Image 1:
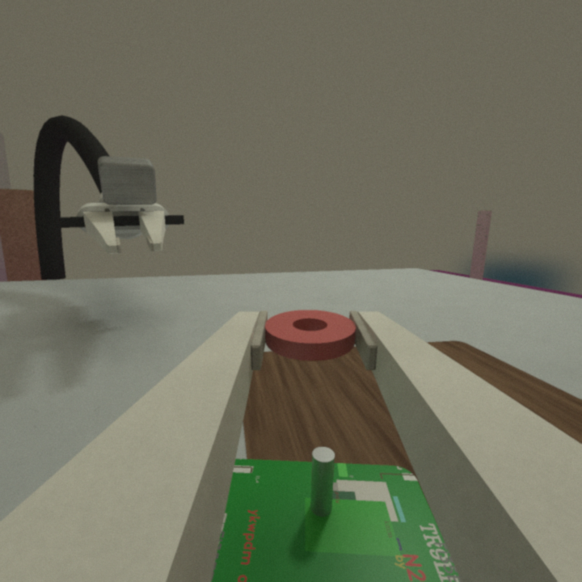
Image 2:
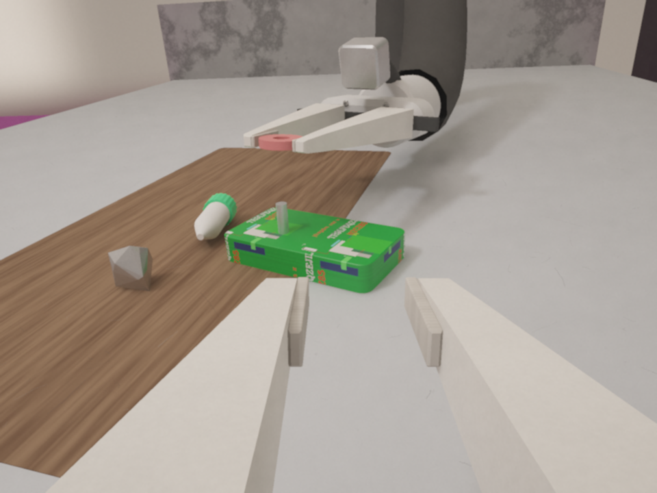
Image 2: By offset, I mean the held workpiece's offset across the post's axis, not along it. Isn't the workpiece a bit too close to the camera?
Yes
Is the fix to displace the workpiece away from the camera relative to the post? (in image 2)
Yes
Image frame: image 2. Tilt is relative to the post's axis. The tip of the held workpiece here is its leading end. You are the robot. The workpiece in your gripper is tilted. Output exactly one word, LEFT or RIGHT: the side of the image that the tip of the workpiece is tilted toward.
LEFT
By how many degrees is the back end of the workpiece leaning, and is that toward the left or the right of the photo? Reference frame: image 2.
3°, toward the right.
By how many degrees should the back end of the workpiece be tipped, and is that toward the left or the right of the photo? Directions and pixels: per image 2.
3°, toward the left.
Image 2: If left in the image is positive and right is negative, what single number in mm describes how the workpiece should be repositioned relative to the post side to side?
+3 mm
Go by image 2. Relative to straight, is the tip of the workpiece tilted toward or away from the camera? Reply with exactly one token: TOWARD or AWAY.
TOWARD
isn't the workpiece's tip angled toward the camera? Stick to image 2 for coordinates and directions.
yes
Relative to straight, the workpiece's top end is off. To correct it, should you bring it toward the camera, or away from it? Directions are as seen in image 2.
toward
